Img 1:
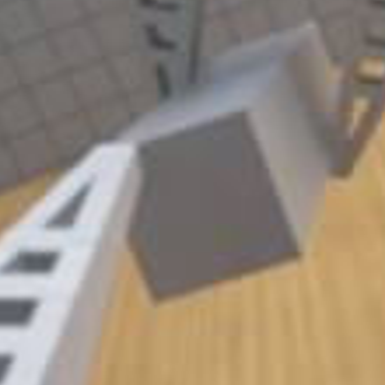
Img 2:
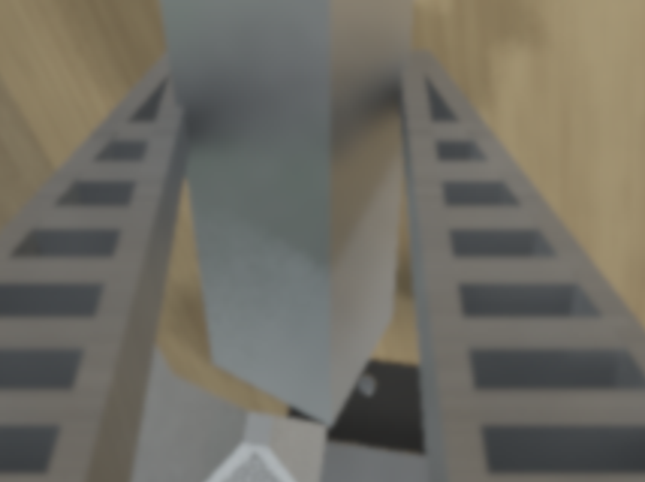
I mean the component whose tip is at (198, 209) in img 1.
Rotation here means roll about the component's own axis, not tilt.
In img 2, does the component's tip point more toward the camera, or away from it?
Away
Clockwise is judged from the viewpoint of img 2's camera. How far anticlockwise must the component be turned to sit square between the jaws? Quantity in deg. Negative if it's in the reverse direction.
28
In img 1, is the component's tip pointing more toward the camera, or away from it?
Toward
